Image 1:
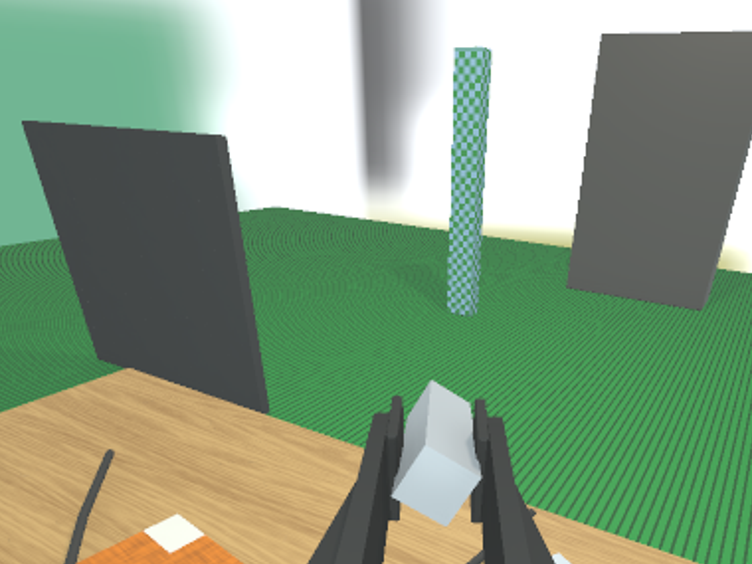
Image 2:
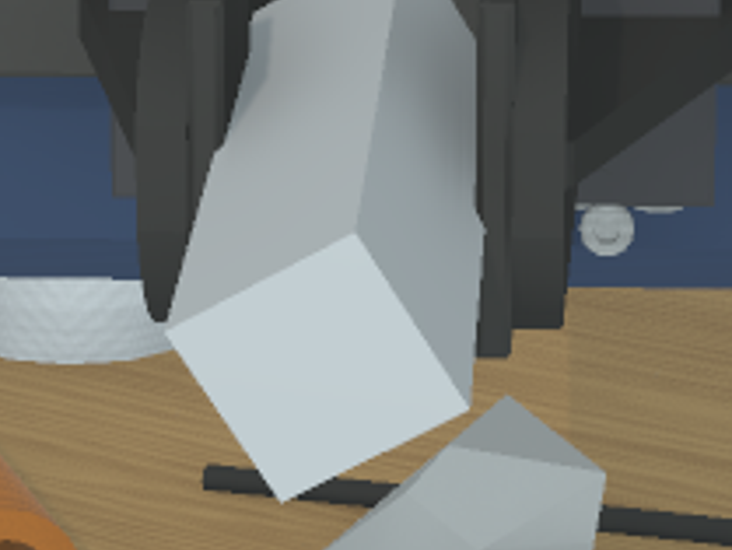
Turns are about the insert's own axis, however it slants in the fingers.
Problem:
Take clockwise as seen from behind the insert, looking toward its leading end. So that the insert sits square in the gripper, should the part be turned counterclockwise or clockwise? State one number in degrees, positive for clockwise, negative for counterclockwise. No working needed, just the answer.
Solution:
-30

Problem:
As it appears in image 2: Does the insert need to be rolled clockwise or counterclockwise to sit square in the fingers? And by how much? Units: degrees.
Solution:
Clockwise, 30°

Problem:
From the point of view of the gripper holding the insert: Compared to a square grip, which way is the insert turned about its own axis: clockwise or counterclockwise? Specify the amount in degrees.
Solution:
Clockwise, 30°
